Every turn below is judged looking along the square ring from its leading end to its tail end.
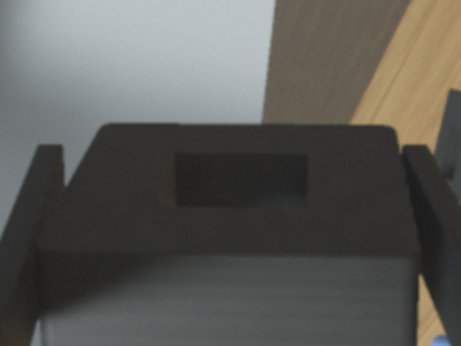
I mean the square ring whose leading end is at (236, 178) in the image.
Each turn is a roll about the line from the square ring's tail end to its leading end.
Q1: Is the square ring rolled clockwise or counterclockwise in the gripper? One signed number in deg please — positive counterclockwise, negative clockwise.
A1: -6

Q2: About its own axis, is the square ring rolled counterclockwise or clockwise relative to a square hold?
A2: clockwise

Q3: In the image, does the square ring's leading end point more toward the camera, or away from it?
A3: toward
